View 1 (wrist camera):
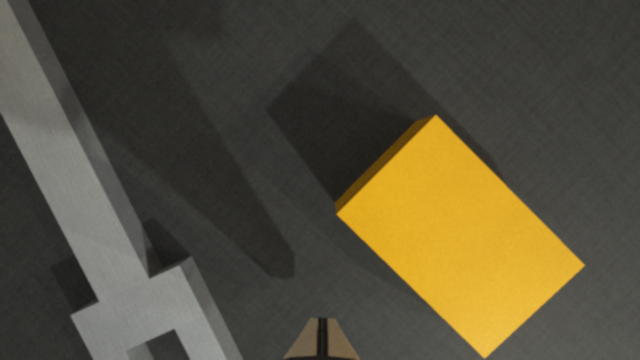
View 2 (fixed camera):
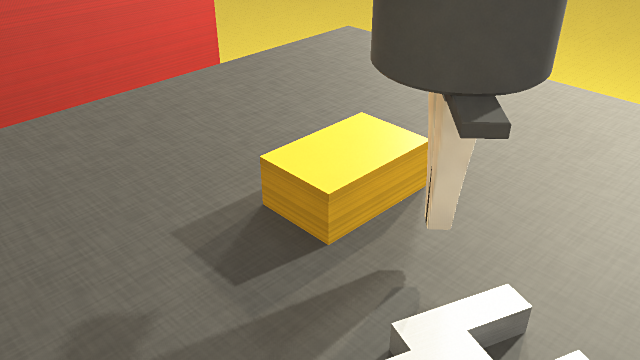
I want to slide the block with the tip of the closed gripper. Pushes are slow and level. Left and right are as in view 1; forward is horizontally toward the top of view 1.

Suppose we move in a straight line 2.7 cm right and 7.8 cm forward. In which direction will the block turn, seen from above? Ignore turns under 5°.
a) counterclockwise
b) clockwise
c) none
b

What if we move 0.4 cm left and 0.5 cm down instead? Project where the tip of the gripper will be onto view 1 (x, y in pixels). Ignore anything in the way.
(312, 324)

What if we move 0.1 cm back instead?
(322, 332)

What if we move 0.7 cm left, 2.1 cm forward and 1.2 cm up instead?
(304, 292)
